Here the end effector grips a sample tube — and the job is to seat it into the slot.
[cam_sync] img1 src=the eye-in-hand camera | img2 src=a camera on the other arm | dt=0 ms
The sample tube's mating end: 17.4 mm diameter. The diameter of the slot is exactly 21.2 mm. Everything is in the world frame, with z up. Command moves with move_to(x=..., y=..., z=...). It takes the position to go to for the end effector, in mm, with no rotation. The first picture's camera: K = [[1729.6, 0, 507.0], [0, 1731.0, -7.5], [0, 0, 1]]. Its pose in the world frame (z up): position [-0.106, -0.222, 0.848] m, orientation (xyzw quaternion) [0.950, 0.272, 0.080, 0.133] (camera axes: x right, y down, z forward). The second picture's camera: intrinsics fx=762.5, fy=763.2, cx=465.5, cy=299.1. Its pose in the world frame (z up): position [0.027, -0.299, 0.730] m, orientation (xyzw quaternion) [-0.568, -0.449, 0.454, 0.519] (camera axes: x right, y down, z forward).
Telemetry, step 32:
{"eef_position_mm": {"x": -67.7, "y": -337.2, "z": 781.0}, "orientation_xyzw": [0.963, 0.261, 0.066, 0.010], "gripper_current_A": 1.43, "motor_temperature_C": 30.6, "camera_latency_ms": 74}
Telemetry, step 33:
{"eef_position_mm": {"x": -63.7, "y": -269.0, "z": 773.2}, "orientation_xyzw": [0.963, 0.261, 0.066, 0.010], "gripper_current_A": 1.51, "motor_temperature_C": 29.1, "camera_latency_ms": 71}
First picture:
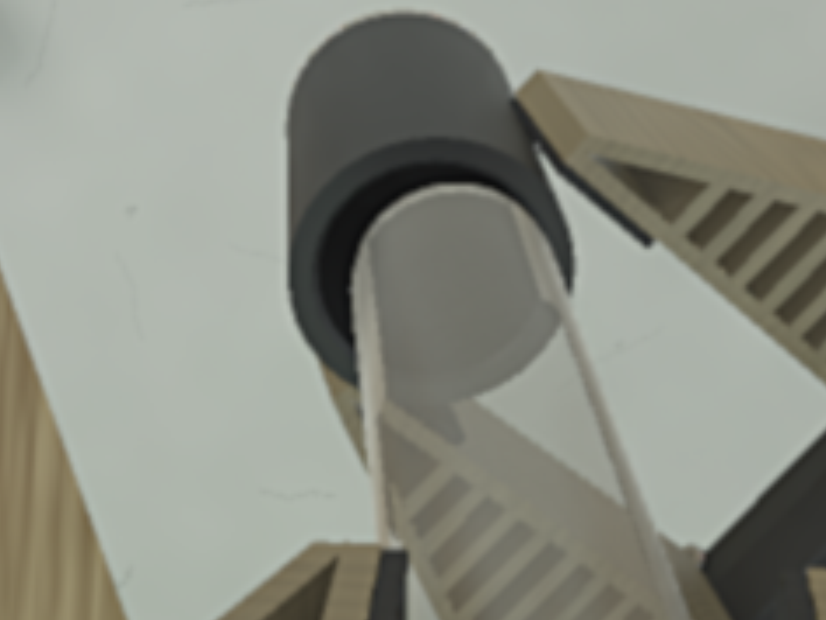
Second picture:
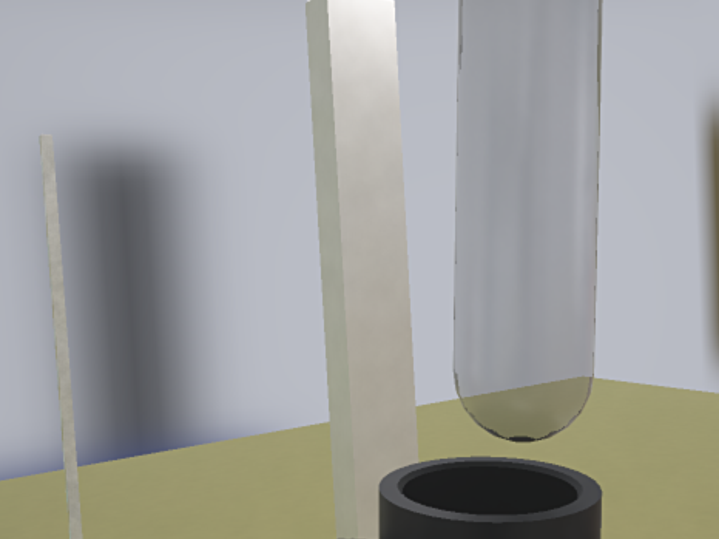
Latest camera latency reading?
71 ms
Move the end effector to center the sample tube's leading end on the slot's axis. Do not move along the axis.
move_to(x=-62.0, y=-273.4, z=773.5)
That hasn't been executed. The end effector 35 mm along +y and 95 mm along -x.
move_to(x=-158.7, y=-234.0, z=773.2)
